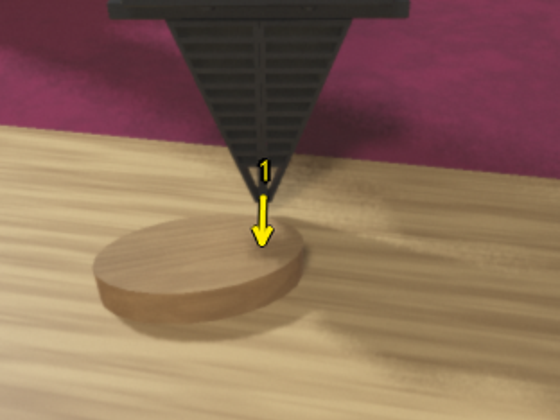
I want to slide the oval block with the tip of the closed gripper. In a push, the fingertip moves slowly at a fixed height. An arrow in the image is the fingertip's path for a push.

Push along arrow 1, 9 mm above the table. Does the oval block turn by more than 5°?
Yes.
